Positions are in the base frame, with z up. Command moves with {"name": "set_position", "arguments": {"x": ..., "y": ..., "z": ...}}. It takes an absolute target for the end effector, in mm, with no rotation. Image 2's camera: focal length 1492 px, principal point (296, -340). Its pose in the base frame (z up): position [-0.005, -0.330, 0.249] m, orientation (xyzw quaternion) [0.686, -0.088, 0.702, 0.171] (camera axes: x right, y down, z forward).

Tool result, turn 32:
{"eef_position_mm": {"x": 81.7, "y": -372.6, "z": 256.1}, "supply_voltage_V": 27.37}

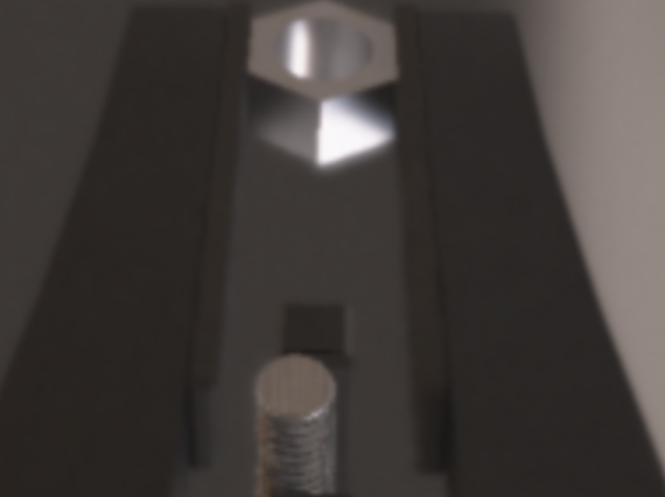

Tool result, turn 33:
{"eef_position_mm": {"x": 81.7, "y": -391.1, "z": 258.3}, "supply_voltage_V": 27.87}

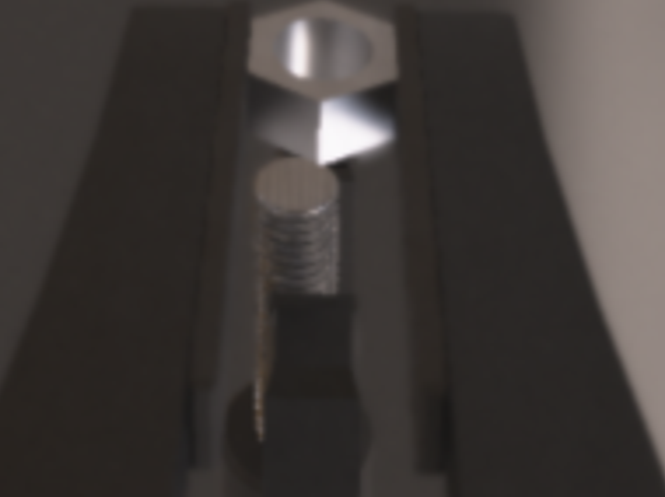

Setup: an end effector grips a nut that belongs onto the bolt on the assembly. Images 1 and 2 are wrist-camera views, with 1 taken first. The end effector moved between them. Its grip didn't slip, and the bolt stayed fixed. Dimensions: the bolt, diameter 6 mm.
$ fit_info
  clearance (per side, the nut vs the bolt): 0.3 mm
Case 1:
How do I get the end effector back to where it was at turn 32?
{"name": "set_position", "arguments": {"x": 81.7, "y": -372.6, "z": 256.1}}
